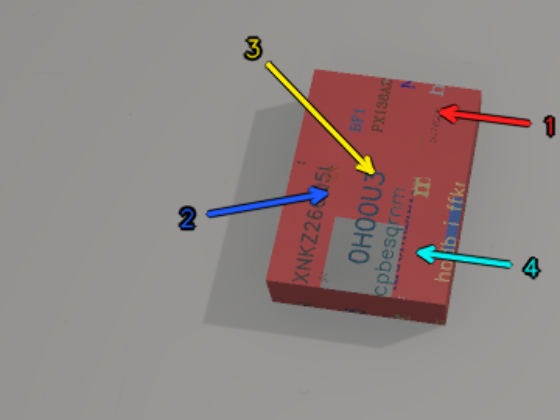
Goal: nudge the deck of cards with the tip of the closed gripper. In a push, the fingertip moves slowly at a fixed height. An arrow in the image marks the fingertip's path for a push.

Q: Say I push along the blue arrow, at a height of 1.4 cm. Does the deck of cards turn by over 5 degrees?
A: No
